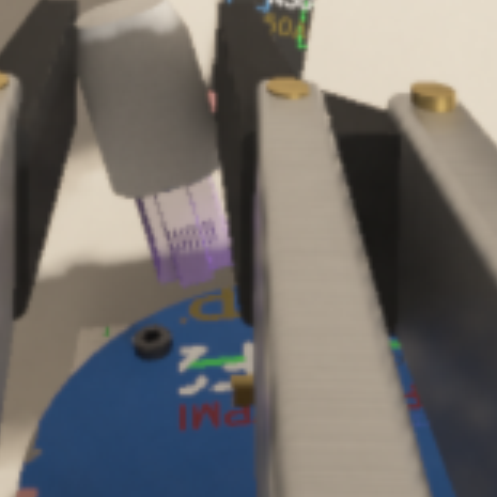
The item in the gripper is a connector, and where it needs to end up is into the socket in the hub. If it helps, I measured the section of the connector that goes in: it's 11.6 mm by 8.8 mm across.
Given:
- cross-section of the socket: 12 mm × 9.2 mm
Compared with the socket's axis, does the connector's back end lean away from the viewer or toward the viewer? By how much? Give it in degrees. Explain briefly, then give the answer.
If it were straight, the connector would be seen about 59° from end-on
It's seen about 59° from end-on
Its back end leans 59 - 59 = 0°
=> 0°
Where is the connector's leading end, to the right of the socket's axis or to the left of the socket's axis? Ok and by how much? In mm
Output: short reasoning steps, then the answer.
Tip at (196, 262), socket at (269, 387)
Gap along the axis ≈ 23.5 mm
Pushed straight in, it lands at (216, 409)
Its miss has a component of 55.5 px to the left
Scale that way ≈ 6.37 px/mm
Offset = 55.5 / 6.37 = 8.7 mm
=> Left, 8.7 mm
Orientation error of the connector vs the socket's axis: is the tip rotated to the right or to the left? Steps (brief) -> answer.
Tip at (196, 262)
30 mm back along its center line: (141, 78)
If it were straight, that would be at (171, 71)
The difference has a component of 30.4 px to the left
At about 6.52 px/mm, that's 30.4 / 6.52 = 4.7 mm
Its back end leans asin(4.7 / 30) = 9° that way, so its tip points to the right
=> Right
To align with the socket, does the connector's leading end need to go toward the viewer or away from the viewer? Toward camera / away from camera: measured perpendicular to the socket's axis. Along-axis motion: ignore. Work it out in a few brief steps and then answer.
Tip at (196, 262), socket at (269, 387)
Gap along the axis ≈ 23.5 mm
Pushed straight in, it lands at (216, 409)
Its miss has a component of 15.0 px toward the viewer
Scale that way ≈ 4.74 px/mm
Offset = 15.0 / 4.74 = 3.2 mm
=> Away
